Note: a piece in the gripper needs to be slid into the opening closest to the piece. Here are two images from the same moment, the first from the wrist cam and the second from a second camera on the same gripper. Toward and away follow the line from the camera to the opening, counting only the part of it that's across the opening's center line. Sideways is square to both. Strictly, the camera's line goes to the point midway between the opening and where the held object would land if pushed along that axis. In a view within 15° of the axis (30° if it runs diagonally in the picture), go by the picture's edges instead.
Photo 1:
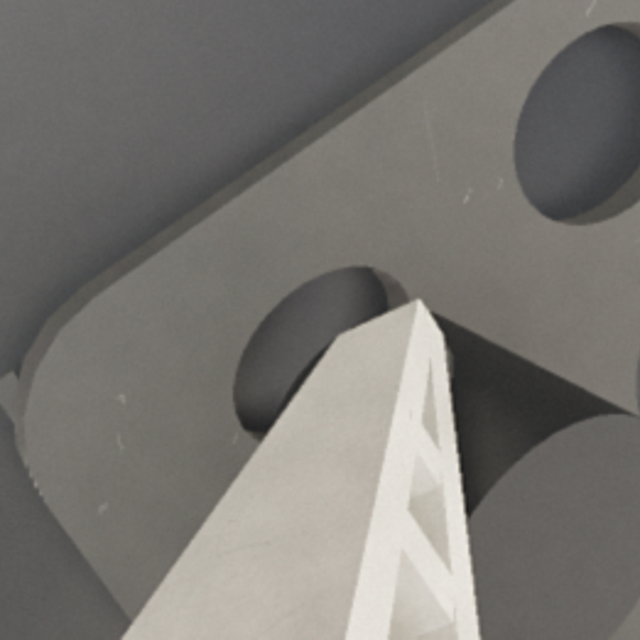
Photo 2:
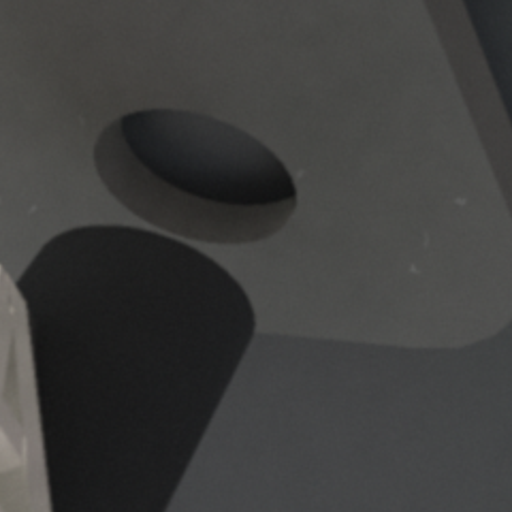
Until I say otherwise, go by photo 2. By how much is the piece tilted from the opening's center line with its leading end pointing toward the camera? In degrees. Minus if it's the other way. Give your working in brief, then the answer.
Leading end at (137, 298)
10 mm back along its center line: (93, 370)
If it were straight, that would be at (89, 372)
The difference has a component of 3.3 px toward the camera
At about 4.95 px/mm, that's 3.3 / 4.95 = 0.7 mm
Its rear end leans asin(0.7 / 10) = 4° that way, so its leading end points away from the camera
So: -4
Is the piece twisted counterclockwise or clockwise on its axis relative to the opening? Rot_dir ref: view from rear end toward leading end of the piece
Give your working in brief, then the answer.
Across its leading end, its midline runs from (95, 225) to (177, 368)
Matched to the opening, that would run from (98, 225) to (175, 368)
So it's rolled about 2° counterclockwise
So: counterclockwise
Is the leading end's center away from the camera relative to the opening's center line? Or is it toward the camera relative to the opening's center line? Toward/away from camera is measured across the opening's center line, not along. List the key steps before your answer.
Photo 2: leading end at (137, 298), opening at (189, 178)
Photo 1: leading end at (371, 409), opening at (327, 355)
Let g be the gap along the axis, d the offset away from photo 2's camera, and s the offset to the right in photo 2
s ≈ 2.6 mm
In photo 2 it looks 13.2 mm out along the axis: 0.78 g + 0.62 d - 0.01 s = 13.2
In photo 1 it looks 3.0 mm across the axis (down is positive): -0.97 d + 0.24 s = 3.0
Solving: g = 18.9 mm, d = -2.4 mm
So: toward
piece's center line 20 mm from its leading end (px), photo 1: (458, 475)
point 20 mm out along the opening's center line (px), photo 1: (401, 393)
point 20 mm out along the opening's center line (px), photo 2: (104, 302)
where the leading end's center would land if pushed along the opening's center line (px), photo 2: (216, 180)
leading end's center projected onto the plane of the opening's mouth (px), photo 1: (304, 371)
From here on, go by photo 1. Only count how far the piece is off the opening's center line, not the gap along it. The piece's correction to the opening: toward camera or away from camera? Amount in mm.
Away from camera, 1.9 mm.
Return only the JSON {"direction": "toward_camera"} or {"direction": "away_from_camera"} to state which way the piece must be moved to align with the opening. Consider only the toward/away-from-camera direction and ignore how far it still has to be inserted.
{"direction": "away_from_camera"}
